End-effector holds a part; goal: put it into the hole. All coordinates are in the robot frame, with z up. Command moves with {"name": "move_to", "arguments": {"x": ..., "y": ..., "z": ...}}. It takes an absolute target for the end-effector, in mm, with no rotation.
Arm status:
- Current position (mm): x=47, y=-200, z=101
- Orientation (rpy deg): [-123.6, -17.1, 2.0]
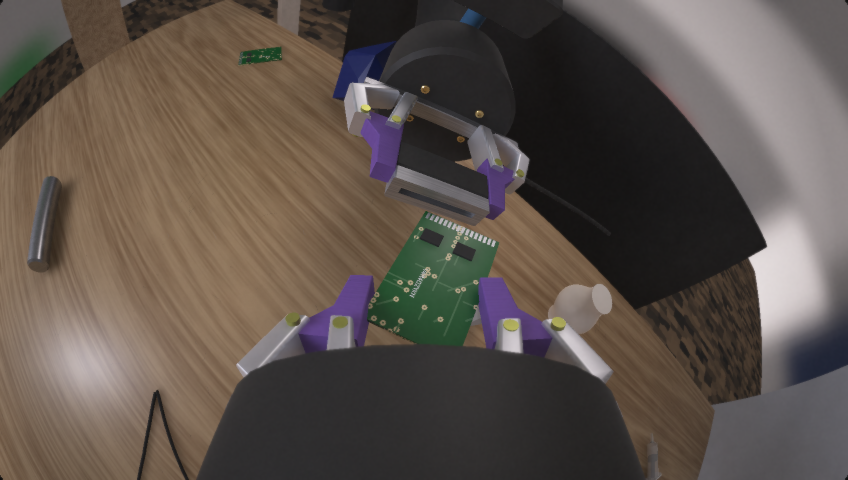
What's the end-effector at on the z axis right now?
101 mm

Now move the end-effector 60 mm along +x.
{"name": "move_to", "arguments": {"x": 107, "y": -200, "z": 101}}

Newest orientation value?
[-123.6, -17.1, 2.0]
